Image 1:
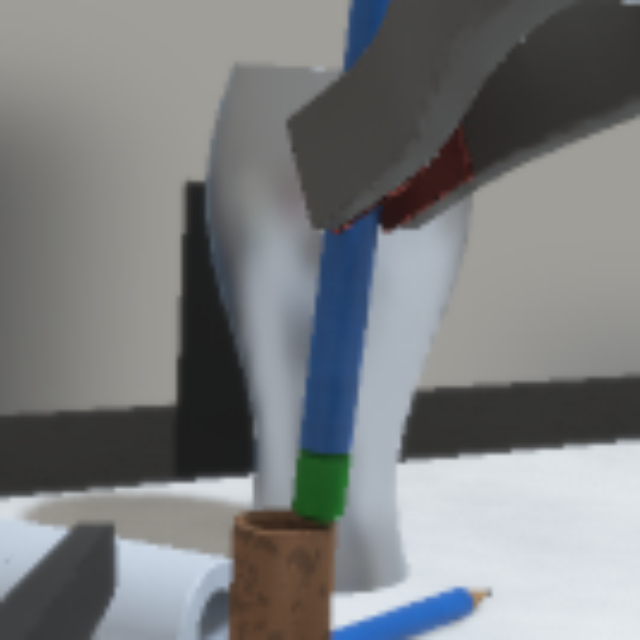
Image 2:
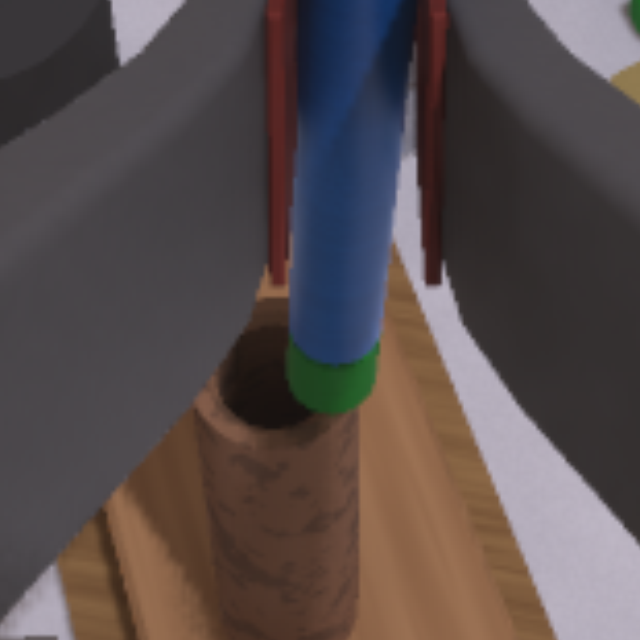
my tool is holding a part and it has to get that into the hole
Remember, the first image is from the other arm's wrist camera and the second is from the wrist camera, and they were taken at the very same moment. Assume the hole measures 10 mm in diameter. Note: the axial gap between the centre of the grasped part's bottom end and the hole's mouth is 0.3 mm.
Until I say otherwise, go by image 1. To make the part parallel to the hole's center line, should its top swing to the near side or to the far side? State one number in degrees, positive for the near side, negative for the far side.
-1.5

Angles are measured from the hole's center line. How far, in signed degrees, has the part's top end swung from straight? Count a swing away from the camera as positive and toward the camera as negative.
-1.5°

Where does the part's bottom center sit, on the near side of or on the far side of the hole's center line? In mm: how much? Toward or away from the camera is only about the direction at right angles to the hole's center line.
2.1 mm to the far side

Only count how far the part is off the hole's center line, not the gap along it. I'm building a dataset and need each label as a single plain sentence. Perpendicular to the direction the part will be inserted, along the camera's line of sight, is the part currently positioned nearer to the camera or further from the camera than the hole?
It is positioned further from the camera.

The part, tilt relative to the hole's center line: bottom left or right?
left

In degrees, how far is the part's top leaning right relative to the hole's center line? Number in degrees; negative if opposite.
3.8

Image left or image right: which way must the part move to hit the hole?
Image left

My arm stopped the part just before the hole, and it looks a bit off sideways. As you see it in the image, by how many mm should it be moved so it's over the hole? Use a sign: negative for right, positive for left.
+4.5 mm
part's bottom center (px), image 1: (317, 516)
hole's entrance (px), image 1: (285, 521)
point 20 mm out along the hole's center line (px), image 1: (291, 381)
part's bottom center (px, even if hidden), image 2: (331, 377)
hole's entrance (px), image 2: (274, 370)
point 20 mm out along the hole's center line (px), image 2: (266, 240)
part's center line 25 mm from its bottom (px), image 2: (342, 227)
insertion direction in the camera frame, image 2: [-0.02, 0.66, 0.75]
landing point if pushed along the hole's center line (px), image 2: (331, 379)
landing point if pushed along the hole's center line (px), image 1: (317, 519)
